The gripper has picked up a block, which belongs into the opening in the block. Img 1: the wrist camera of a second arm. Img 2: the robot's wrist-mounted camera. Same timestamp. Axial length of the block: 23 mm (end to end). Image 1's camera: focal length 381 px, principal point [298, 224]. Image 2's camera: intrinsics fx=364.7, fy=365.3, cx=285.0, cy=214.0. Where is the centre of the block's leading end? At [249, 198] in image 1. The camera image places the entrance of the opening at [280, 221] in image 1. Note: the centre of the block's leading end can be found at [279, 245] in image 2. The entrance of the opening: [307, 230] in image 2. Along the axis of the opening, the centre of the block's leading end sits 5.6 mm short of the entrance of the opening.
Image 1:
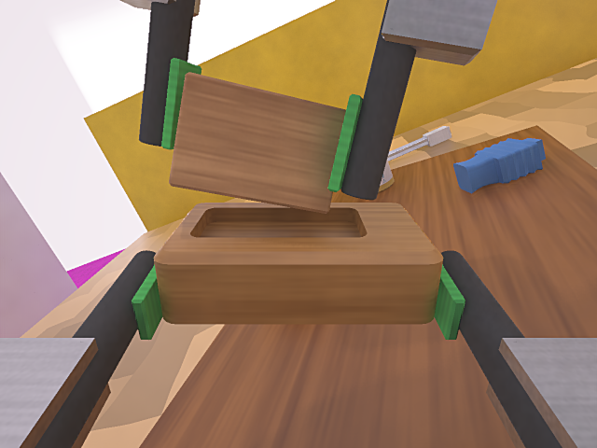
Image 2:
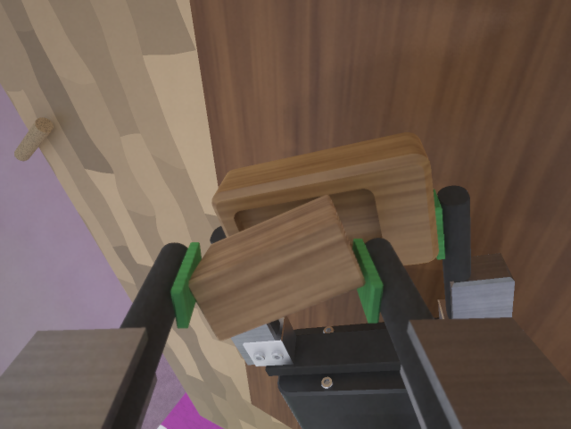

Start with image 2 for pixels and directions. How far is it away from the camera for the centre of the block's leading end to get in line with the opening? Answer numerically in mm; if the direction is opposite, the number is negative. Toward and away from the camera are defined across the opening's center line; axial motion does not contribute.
-2.6
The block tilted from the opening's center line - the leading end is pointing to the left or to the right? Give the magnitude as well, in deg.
left, 3 degrees
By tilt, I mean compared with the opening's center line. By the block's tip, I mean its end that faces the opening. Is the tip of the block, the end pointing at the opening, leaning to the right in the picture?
No
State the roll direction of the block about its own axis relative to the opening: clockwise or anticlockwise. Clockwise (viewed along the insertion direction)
anticlockwise
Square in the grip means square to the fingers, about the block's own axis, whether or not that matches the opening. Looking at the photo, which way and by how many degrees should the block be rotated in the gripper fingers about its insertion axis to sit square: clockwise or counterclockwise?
clockwise, 24°
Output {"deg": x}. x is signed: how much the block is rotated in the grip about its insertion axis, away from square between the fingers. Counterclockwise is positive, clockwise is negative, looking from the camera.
{"deg": 24}
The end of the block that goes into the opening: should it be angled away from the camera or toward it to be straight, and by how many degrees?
Toward the camera, 18°
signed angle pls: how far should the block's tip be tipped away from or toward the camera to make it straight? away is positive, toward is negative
-18°
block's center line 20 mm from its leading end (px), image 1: [265, 113]
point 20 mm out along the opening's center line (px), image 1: [278, 136]
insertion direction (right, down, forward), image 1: [0.00, 0.93, 0.36]
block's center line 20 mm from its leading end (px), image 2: [276, 277]
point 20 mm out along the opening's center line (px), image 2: [299, 280]
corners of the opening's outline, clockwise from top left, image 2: [230, 212], [372, 186], [384, 248], [254, 266]
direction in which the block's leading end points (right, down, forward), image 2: [0.03, -0.28, 0.96]
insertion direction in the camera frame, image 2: [0.14, -0.55, 0.82]
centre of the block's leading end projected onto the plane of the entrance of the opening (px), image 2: [283, 233]
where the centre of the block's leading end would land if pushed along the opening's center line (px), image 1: [250, 220]
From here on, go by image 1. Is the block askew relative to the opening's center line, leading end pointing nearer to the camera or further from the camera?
nearer
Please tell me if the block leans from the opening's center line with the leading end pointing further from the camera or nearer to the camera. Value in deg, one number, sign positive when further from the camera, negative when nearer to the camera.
-14
